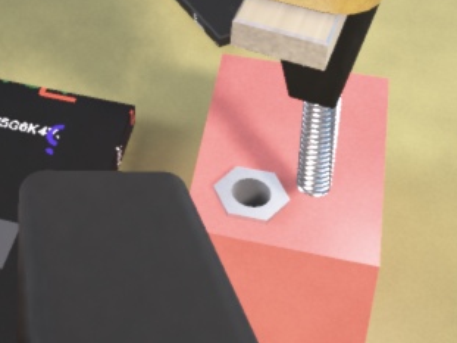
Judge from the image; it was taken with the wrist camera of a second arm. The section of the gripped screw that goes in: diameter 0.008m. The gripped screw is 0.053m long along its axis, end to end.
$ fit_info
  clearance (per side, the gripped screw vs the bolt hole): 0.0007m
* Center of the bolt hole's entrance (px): x=251, y=192
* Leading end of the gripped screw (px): x=313, y=185
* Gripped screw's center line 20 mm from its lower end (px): x=319, y=121
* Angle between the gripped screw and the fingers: 2°
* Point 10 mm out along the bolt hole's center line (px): x=254, y=162
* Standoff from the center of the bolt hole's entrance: 8 mm
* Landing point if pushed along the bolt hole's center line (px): x=310, y=209
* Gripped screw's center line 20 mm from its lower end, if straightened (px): x=321, y=122
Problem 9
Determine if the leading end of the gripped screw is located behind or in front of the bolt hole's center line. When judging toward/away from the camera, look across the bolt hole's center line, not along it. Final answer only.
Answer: In front
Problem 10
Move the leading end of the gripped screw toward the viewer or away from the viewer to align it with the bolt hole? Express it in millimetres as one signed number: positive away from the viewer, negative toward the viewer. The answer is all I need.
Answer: 2
